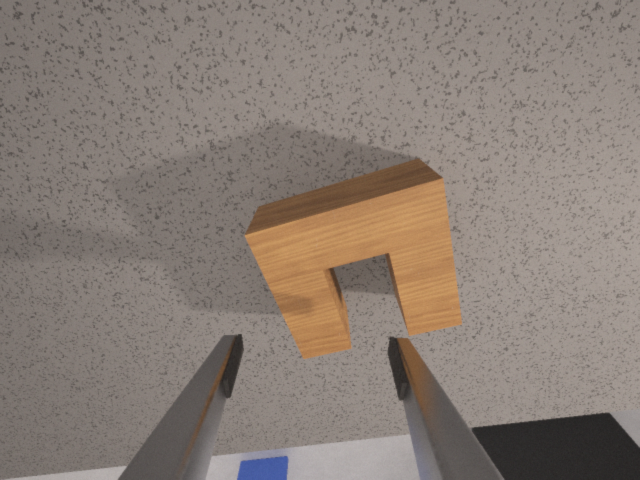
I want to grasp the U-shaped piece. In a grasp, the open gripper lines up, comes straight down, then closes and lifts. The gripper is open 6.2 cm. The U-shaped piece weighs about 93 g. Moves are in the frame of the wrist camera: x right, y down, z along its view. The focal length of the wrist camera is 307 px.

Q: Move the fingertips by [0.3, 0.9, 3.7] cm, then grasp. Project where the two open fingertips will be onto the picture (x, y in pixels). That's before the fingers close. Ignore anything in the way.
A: [265, 335] and [379, 336]

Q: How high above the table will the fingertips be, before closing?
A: 2.2 cm

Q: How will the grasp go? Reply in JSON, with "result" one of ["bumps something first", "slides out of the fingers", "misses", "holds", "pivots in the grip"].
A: {"result": "holds"}
